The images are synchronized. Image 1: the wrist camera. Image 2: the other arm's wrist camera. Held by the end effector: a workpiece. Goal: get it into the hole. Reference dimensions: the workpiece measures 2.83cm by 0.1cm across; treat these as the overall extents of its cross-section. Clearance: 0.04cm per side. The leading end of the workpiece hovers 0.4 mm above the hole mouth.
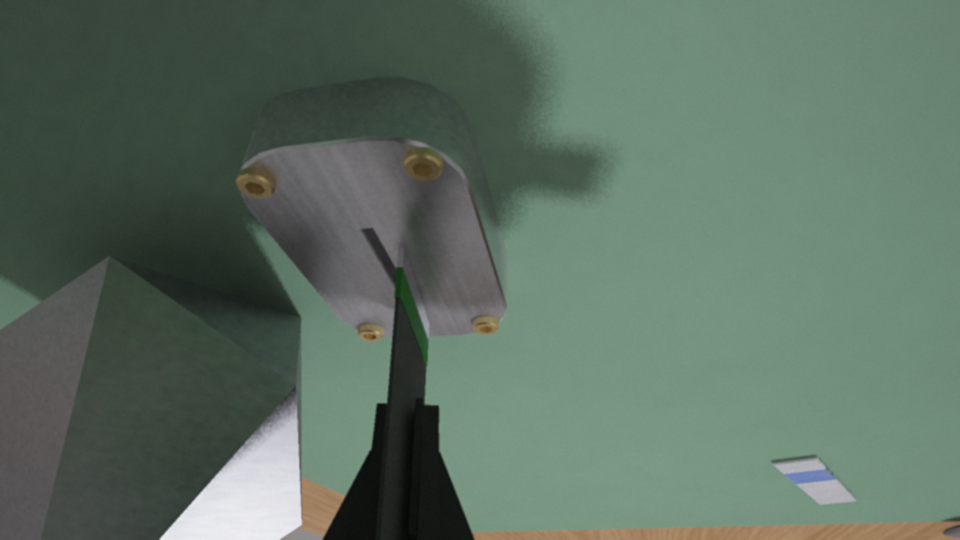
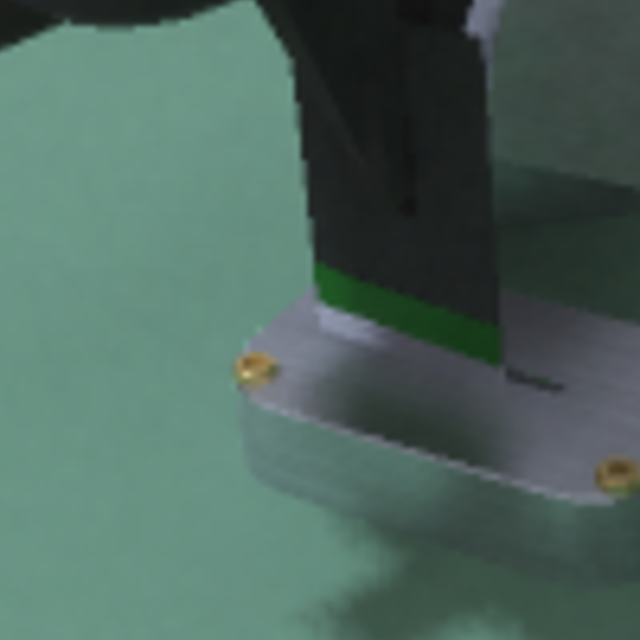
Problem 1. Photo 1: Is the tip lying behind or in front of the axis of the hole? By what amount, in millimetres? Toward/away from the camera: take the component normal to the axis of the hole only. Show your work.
Photo 1: tip at (415,289), hole at (393,275)
Photo 2: tip at (410,358), hole at (457,359)
Let g be the gap along the axis, d the offset away from photo 1's camera, and s the offset to the right in photo 1
s ≈ 4.5 mm
In photo 1 it looks 2.3 mm out along the axis: 0.85 g + 0.53 d - 0.01 s = 2.3
In photo 2 it looks -5.9 mm across the axis (right is positive): -0.63 d - 0.78 s = -5.9
Solving: g = 0.4 mm, d = 3.8 mm
Answer: Behind, 3.8 mm
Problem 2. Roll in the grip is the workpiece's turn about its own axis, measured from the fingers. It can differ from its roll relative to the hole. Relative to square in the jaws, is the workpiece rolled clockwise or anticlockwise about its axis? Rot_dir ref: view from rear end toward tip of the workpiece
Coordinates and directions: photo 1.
Anticlockwise
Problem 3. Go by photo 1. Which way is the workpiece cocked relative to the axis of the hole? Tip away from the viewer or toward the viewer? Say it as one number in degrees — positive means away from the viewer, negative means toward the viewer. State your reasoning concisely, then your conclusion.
If it were straight, the workpiece would be seen about 59° from end-on
It's seen about 59° from end-on
Its rear end leans 59 - 59 = 0°
Answer: 0
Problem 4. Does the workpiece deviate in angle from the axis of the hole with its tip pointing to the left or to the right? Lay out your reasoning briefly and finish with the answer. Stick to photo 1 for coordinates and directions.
Tip at (415,289)
30 mm back along its center line: (406,443)
If it were straight, that would be at (399,443)
The difference has a component of 6.7 px to the right
At about 6.0 px/mm, that's 6.7 / 6.0 = 1.1 mm
Its rear end leans asin(1.1 / 30) = 2° that way, so its tip points to the left
Answer: Left
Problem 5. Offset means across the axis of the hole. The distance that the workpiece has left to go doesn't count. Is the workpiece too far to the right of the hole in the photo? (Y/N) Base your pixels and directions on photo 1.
Y
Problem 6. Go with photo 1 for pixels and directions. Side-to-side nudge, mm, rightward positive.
-4.5 mm
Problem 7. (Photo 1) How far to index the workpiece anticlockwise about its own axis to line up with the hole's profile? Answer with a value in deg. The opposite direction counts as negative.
+6
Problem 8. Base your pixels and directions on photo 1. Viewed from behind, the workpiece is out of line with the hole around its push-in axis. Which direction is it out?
Clockwise
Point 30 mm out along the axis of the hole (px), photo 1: (373,431)
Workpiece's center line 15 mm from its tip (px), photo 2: (401,258)
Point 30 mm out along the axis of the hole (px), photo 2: (446,150)
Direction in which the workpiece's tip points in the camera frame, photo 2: [0.09, 0.86, 0.51]
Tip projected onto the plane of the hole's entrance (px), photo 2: (410,361)
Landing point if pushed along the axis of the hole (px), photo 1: (415,287)
